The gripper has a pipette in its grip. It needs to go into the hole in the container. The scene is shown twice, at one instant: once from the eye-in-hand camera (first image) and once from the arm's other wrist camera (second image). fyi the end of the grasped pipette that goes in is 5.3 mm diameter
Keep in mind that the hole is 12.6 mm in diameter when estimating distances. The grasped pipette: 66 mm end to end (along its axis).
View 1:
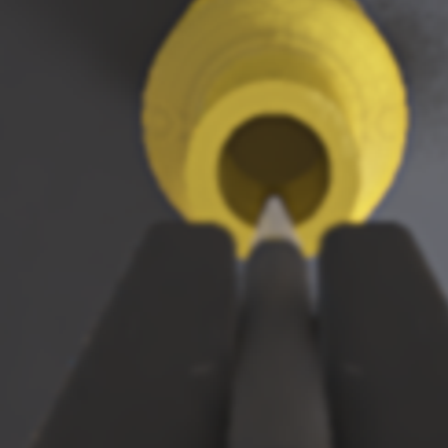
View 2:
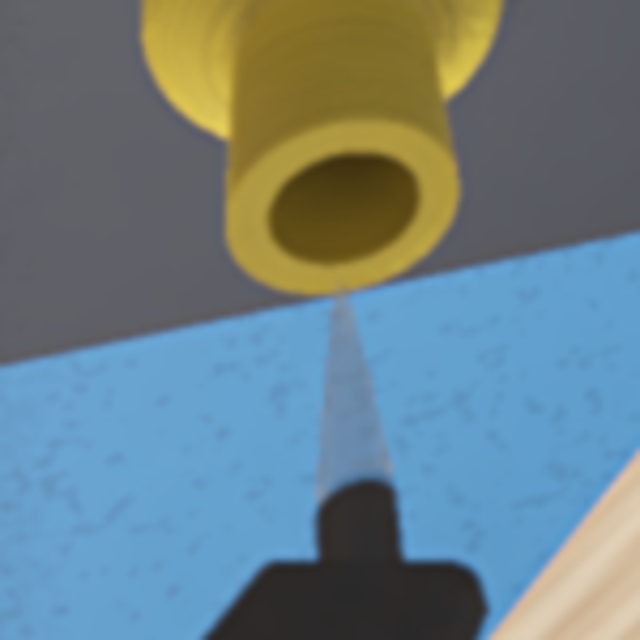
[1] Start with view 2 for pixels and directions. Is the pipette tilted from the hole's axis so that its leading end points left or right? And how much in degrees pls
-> 0 degrees

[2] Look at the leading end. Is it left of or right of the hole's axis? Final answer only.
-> left

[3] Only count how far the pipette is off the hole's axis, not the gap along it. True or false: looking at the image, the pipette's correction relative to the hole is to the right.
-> True

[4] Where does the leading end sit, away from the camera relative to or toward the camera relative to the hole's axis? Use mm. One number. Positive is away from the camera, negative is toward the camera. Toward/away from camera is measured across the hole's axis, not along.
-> 0.2
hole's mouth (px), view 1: [273, 171]
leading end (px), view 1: [274, 203]
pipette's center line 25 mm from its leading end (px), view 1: [275, 276]
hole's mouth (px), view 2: [346, 208]
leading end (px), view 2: [340, 289]
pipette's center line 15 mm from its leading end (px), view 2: [350, 419]
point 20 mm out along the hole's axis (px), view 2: [357, 365]
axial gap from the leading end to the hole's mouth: 10.3 mm
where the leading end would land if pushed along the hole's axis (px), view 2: [335, 212]
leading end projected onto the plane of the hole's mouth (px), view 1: [274, 180]

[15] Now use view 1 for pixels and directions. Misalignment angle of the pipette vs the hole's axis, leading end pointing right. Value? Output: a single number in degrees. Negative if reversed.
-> 0
